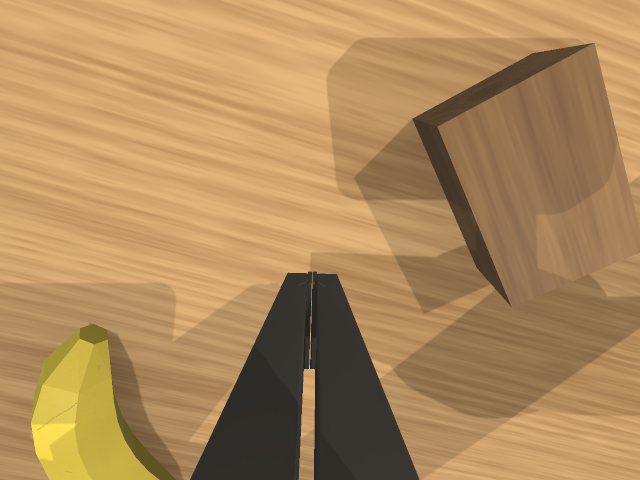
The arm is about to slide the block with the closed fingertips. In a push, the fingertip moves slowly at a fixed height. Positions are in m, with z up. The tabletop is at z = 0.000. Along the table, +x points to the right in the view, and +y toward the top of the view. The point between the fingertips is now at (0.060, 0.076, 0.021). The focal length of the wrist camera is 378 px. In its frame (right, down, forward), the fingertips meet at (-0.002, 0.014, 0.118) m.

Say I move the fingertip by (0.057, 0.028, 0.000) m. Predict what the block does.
It slides along with almost no turn.

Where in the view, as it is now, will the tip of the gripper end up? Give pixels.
(510, 197)

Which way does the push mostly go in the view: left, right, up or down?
right

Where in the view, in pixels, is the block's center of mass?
(522, 180)

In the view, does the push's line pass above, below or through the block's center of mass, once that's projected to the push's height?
Through it

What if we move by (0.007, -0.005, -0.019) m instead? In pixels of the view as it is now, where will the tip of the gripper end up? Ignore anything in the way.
(331, 270)
